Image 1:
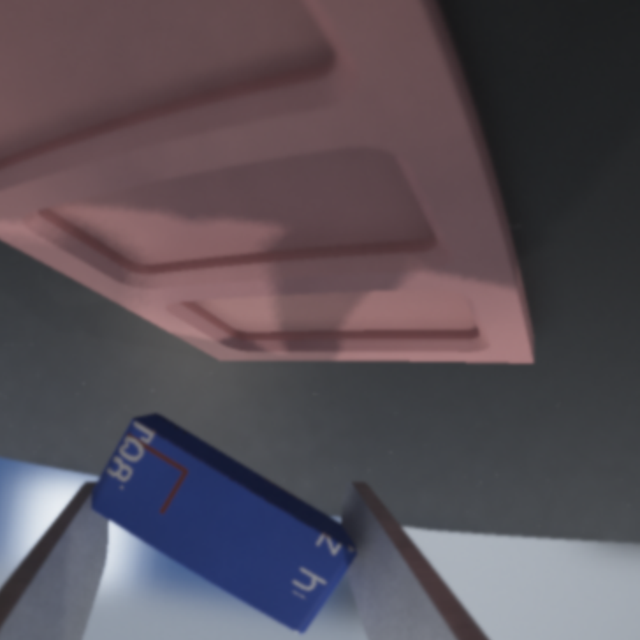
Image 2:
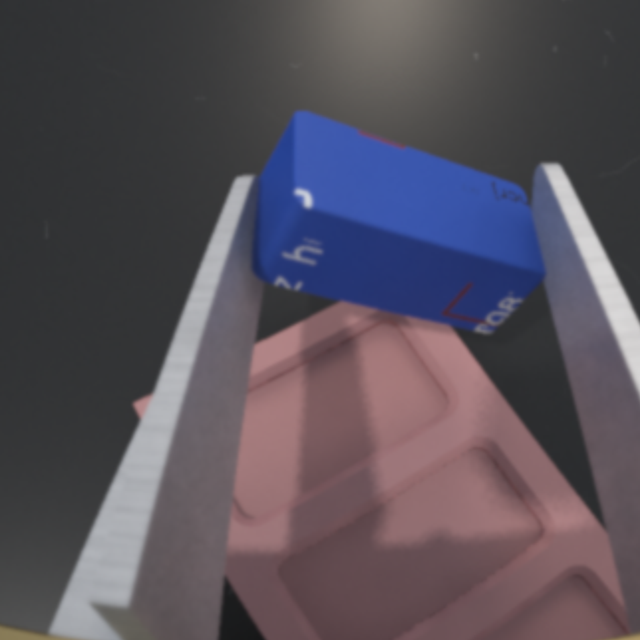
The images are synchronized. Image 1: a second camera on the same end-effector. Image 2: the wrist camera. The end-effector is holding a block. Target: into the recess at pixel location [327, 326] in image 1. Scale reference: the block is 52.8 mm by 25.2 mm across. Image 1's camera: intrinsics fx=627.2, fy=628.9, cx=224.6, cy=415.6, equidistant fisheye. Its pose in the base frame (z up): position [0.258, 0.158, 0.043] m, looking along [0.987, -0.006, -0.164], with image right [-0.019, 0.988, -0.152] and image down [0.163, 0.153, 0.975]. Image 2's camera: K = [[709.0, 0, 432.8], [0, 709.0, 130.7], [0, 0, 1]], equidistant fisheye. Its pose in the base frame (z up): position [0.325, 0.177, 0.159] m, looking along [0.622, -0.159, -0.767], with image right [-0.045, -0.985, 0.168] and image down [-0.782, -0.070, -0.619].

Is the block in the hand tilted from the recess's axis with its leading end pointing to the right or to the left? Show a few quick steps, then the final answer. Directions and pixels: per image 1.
Leading end at (249, 477)
20 mm back along its center line: (202, 554)
If it were straight, that would be at (235, 570)
The difference has a component of 36.3 px to the left
At about 4.63 px/mm, that's 36.3 / 4.63 = 7.8 mm
Its tail end leans asin(7.8 / 20) = 23° that way, so its leading end points to the right
So: Right

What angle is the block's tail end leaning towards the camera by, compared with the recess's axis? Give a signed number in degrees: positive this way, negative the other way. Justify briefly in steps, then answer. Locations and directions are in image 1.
If it were straight, the block would be seen about 86° from end-on
It's seen about 99° from end-on
Its tail end leans 99 - 86 = 13° further from the camera, so its leading end points nearer to the camera
So: -13

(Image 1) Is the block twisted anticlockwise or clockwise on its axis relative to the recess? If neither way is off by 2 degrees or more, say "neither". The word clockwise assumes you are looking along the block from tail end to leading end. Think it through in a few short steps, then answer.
Across its leading end, its midline runs from (144, 414) to (353, 539)
Matched to the recess, that would run from (169, 419) to (345, 547)
So it's rolled about 30° clockwise
So: Clockwise

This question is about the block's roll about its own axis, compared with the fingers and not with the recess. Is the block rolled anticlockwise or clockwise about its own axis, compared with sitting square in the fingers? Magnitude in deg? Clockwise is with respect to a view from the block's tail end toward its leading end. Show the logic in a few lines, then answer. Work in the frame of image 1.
Across its leading end, its midline runs from (144, 414) to (353, 539)
Square in the fingers, that would run from (142, 415) to (351, 536)
So it's rolled about 6° anticlockwise
So: Anticlockwise, 6 degrees

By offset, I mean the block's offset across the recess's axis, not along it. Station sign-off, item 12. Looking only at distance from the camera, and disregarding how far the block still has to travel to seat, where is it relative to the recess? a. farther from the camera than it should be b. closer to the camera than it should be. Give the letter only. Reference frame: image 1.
a
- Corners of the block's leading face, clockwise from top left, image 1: (130, 417), (156, 411), (347, 527), (360, 555)
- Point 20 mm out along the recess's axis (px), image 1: (314, 432)
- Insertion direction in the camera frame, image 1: [0.15, -0.97, 0.16]
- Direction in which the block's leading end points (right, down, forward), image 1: [0.51, -0.86, -0.09]
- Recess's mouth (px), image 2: (322, 413)
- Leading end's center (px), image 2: (375, 261)
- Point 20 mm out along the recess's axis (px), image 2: (325, 385)
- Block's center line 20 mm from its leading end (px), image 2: (425, 195)
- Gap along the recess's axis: 28.0 mm
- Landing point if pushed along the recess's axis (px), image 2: (364, 317)
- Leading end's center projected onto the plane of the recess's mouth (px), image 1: (267, 351)

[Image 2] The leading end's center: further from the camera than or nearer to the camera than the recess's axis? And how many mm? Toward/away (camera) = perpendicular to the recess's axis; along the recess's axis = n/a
Further, 24.9 mm

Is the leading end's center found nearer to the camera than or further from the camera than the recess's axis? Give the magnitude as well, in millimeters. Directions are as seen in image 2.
Further, 24.9 mm
